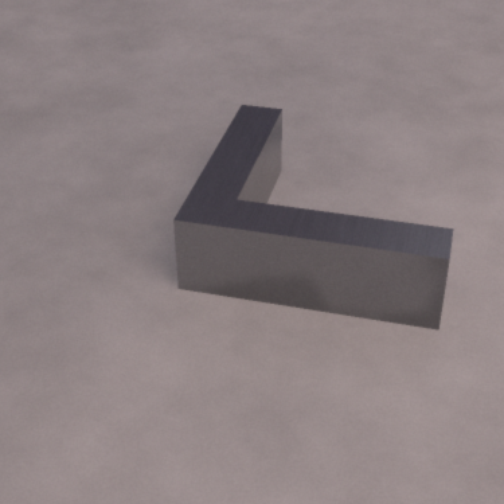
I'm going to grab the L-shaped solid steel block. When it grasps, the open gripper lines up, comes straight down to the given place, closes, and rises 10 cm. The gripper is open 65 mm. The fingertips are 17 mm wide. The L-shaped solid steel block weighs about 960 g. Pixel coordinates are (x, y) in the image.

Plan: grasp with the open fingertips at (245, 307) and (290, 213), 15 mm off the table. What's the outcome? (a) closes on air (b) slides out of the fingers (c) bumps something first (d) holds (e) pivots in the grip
d
